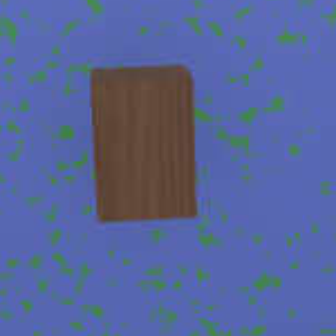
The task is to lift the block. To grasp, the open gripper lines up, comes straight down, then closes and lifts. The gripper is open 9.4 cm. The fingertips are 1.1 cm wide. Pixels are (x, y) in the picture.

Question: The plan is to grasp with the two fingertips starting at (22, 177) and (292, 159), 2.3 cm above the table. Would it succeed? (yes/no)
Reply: yes
